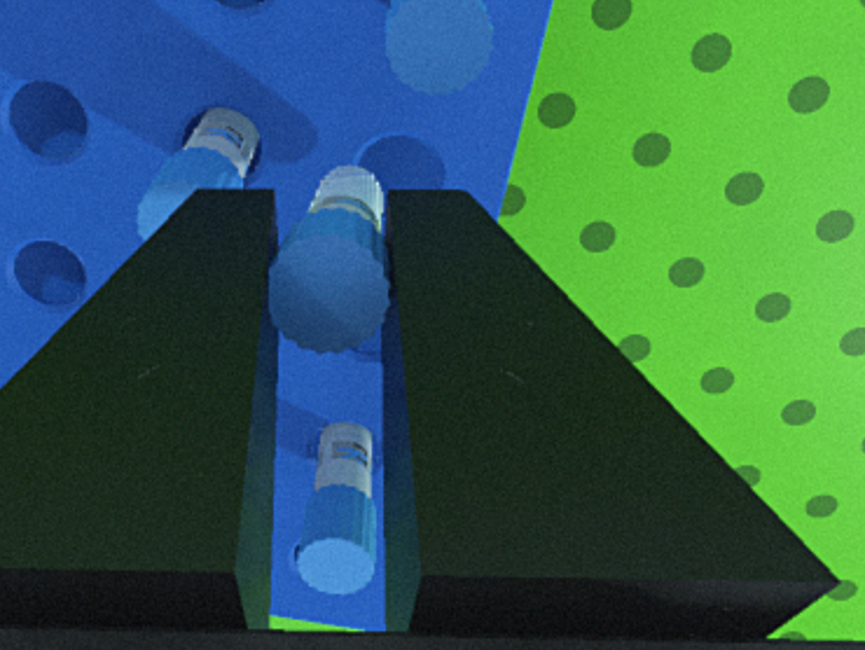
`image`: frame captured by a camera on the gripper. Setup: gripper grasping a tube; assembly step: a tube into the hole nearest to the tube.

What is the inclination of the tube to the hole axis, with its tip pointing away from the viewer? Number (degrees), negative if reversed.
+12
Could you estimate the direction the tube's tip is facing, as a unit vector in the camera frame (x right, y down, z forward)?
[0.09, -0.27, 0.96]
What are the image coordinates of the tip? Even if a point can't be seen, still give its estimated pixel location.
(349, 196)
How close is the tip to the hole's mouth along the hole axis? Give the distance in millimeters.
7.0 mm
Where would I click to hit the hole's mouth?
(397, 176)
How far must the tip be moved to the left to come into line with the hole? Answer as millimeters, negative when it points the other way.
-7.0
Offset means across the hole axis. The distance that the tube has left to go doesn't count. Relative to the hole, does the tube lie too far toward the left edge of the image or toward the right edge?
It lies too far toward the left edge.
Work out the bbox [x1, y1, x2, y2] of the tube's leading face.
[320, 167, 379, 225]
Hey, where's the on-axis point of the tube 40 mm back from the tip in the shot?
(333, 268)
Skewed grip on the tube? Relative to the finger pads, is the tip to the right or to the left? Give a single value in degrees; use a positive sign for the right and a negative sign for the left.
+4
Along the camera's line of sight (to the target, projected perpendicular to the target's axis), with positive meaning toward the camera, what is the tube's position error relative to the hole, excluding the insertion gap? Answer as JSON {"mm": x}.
{"mm": -0.9}
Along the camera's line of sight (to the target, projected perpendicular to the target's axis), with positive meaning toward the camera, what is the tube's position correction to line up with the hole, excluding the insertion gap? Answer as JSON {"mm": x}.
{"mm": 0.9}
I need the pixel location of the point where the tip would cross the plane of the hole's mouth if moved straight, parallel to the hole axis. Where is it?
(351, 179)
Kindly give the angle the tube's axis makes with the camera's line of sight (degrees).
11 degrees
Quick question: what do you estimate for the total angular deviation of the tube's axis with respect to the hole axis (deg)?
12 degrees
